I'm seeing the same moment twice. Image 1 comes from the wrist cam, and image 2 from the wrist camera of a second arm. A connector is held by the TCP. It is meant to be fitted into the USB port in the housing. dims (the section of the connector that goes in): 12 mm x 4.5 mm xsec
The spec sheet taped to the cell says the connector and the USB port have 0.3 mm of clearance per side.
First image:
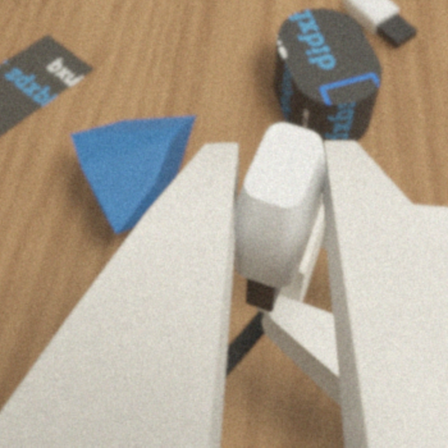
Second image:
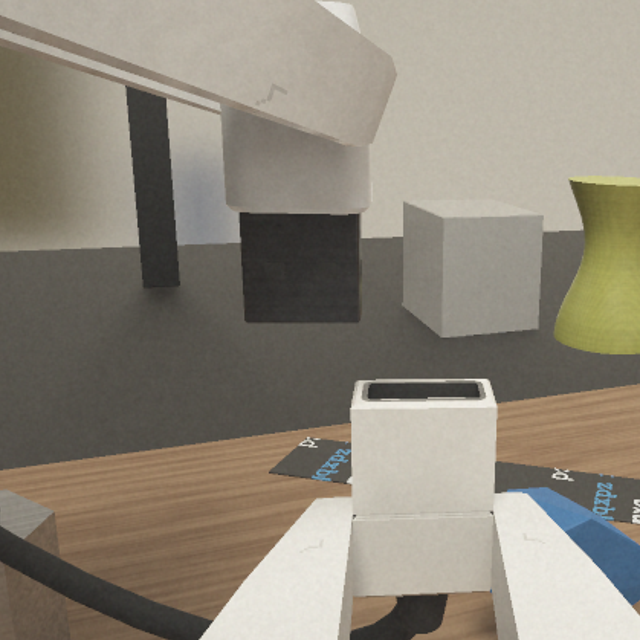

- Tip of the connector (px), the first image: (272, 271)
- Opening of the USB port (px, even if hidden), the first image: (297, 224)
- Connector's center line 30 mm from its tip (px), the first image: (283, 171)
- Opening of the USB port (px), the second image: (424, 390)
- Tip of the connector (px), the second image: (305, 318)
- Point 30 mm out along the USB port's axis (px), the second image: (426, 118)
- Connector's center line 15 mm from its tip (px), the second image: (300, 178)
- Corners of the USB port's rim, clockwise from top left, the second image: (369, 383), (477, 382), (481, 398), (367, 399)
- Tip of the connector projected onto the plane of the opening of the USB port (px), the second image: (307, 391)
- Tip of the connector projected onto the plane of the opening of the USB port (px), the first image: (270, 292)

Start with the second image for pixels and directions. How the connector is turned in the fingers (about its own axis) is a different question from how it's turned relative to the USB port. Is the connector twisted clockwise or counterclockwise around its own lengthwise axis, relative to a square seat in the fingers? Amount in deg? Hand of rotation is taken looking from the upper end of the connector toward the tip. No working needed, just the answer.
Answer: Clockwise, 20.3°

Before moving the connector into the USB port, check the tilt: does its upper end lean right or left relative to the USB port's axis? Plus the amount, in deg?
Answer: 0.0°

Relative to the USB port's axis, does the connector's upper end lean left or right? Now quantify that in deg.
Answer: 0.0°
